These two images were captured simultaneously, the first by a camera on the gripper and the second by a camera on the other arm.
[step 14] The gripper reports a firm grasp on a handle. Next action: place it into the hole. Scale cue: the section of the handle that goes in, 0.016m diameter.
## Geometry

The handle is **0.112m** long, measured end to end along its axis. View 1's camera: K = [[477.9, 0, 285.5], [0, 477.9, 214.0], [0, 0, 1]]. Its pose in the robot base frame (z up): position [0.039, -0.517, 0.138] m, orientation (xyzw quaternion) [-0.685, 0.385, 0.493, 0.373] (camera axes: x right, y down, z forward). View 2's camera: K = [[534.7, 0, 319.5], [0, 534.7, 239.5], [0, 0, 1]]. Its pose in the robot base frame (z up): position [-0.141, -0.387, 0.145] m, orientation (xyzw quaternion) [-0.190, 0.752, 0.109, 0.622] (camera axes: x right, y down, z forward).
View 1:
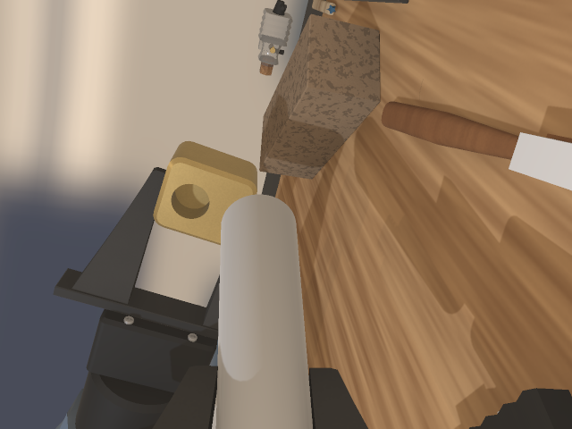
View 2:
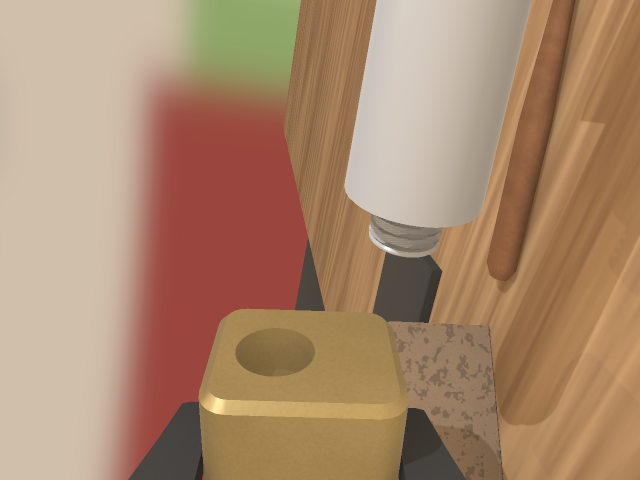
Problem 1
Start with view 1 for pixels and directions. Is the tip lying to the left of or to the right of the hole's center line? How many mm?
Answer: right, 28.9 mm
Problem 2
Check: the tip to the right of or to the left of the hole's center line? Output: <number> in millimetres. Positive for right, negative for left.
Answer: 28.9
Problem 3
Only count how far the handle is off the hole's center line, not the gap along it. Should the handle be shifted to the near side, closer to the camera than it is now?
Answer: No
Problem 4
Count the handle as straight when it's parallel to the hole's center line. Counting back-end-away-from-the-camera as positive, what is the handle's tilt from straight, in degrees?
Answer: 7 degrees
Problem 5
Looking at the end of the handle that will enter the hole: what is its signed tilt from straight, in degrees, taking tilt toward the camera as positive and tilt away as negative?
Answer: 7°
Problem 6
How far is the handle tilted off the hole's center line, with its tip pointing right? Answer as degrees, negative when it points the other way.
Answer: -2
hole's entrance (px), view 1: [190, 201]
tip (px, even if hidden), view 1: [258, 212]
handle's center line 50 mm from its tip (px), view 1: [260, 292]
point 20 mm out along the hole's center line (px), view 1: [183, 220]
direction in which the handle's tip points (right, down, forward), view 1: [-0.06, -0.51, 0.86]
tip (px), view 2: [403, 239]
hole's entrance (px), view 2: [275, 350]
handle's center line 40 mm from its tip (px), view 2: [441, 52]
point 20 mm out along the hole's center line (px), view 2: [275, 267]
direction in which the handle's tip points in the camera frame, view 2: [-0.10, 0.85, 0.51]
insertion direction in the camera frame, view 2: [-0.04, 0.91, 0.42]
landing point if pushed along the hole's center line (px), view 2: [393, 318]
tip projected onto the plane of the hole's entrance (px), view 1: [258, 193]
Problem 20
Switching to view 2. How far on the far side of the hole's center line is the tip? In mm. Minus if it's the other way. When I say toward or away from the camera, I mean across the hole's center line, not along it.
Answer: 16.0
